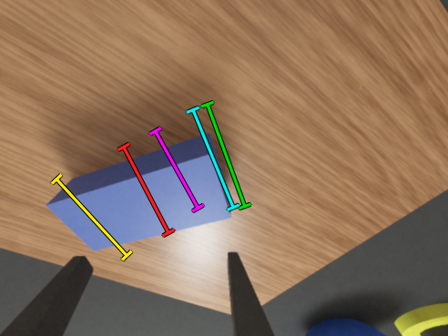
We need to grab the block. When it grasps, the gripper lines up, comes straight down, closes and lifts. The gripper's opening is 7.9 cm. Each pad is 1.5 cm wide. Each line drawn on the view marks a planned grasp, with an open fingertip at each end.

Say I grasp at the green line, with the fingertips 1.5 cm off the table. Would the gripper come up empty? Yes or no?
Yes
